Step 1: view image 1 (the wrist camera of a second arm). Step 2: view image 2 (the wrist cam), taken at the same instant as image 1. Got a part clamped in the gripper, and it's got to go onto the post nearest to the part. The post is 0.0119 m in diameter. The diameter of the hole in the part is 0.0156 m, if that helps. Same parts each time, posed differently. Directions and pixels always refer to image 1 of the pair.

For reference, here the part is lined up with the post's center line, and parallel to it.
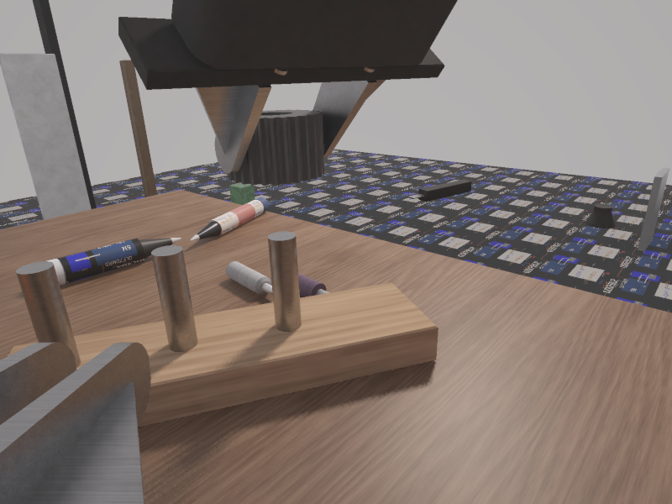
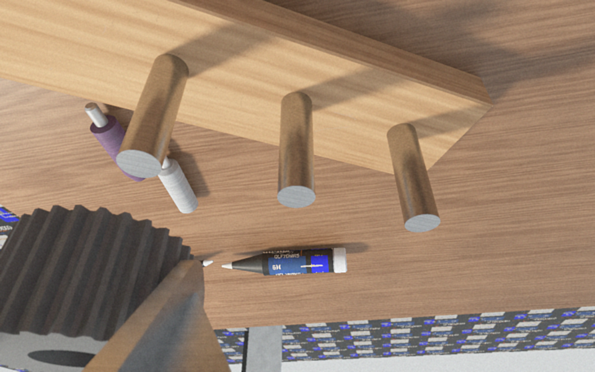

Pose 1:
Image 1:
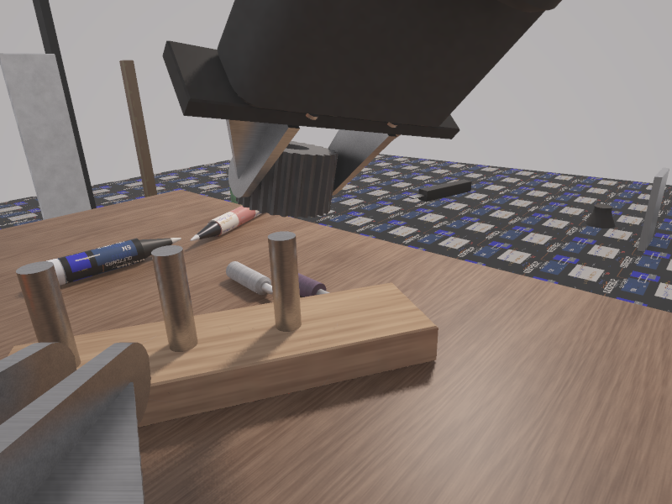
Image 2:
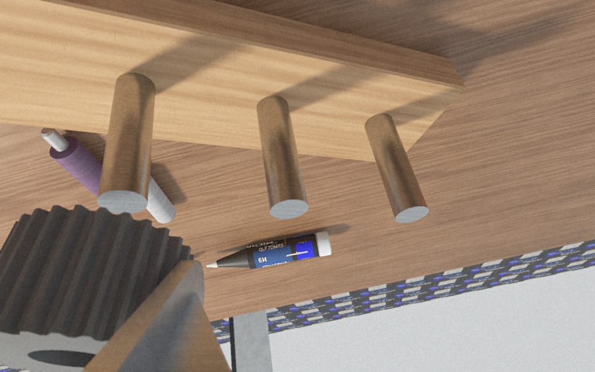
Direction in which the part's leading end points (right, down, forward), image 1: [-0.14, 0.93, 0.33]

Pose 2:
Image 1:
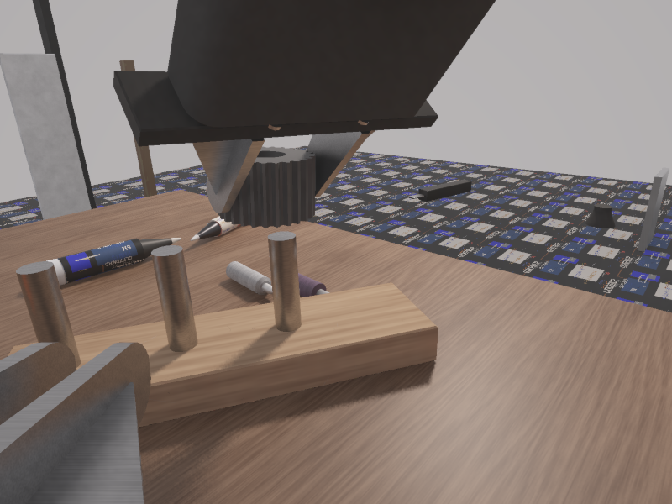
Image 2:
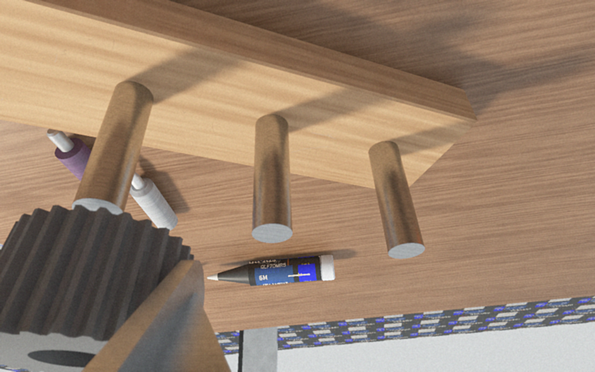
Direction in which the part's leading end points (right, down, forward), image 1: [-0.03, 0.93, 0.37]

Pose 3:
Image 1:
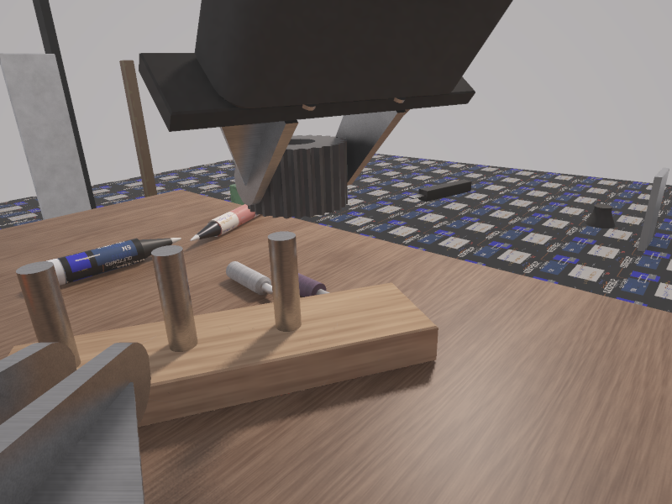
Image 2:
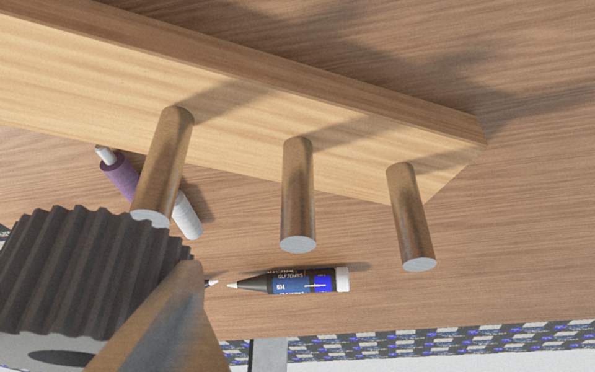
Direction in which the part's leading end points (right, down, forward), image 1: [0.03, 0.93, 0.37]

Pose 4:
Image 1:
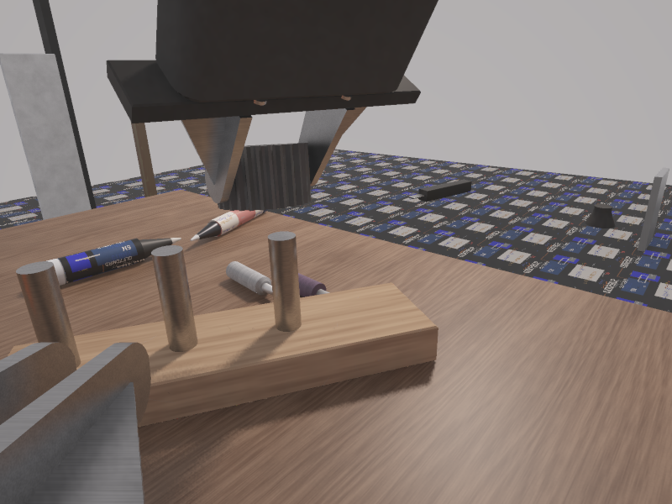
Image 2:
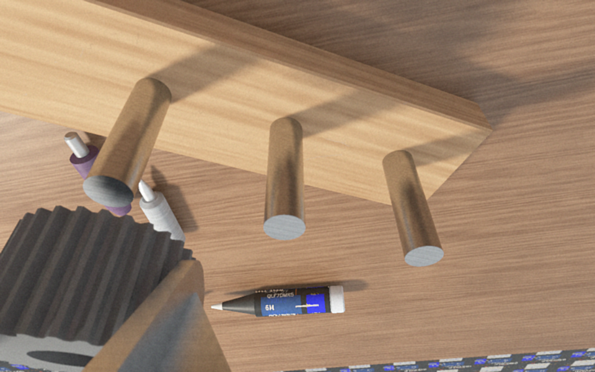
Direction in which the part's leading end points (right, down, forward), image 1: [0.05, 0.97, 0.25]
